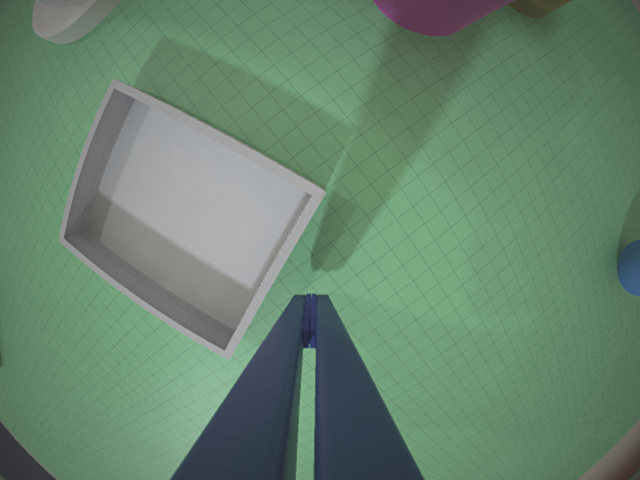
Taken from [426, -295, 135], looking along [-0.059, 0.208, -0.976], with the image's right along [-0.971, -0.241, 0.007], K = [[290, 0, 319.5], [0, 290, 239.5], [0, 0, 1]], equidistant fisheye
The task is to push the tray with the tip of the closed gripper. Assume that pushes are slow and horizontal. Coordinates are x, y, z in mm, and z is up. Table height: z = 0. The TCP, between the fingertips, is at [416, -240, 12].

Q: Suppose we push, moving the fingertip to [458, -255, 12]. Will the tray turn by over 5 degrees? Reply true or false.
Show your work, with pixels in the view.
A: The push goes from [311, 301] to [228, 249].
In the view, it goes mostly left.
The center of mass is at [173, 214]. Projected to the push's height, it's at [169, 215].
The push's line passes through the center of mass.
Pushing left, through the center of mass, slides it with almost no turn.
Answer: false

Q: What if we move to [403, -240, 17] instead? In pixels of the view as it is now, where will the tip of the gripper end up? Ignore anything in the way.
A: [338, 312]

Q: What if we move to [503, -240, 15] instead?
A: [139, 257]
